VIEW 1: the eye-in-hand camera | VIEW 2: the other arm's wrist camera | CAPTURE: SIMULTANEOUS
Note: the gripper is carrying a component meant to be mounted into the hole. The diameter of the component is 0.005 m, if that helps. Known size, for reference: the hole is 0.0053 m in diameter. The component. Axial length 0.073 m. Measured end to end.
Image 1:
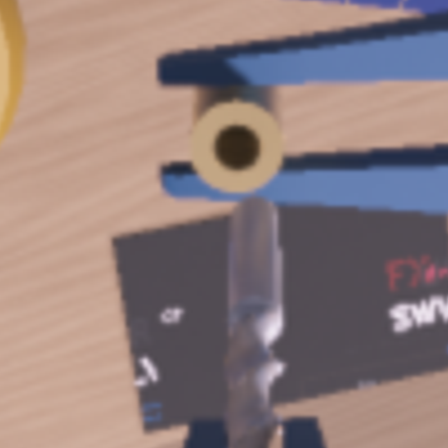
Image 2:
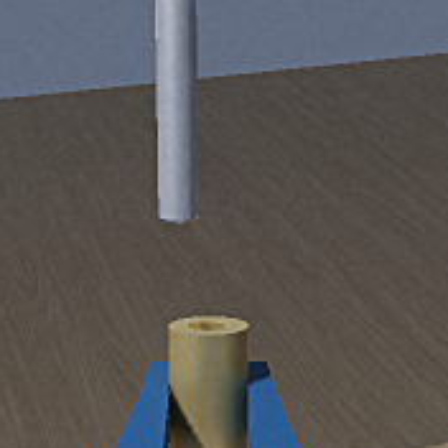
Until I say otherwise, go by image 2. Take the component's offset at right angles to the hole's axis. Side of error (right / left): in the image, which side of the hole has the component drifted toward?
Left

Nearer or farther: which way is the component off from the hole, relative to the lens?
Nearer

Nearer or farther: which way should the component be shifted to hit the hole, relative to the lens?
Farther

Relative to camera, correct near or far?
Far
